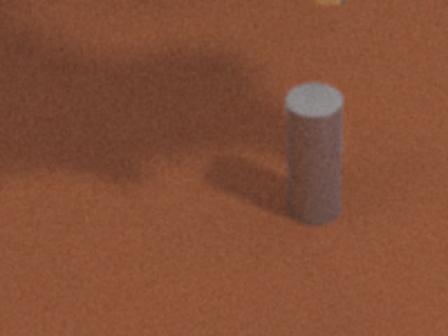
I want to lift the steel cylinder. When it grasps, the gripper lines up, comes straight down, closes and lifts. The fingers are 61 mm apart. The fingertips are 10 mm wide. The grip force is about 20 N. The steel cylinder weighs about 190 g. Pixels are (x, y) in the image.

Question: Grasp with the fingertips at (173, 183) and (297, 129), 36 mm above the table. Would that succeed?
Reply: No.
